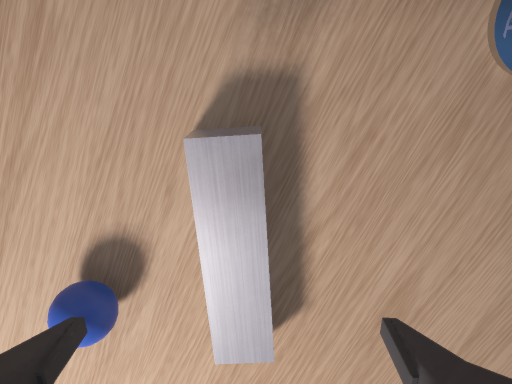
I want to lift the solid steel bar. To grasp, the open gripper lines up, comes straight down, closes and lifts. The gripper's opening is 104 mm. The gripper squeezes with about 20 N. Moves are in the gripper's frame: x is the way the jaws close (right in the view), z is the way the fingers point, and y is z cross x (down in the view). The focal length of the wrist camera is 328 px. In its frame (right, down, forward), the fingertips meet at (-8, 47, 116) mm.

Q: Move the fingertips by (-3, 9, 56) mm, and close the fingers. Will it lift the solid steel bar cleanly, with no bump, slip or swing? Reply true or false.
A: true

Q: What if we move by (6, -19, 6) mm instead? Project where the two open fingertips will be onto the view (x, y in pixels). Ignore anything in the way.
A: (101, 270) and (398, 270)

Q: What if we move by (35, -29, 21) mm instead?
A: (189, 225) and (463, 225)
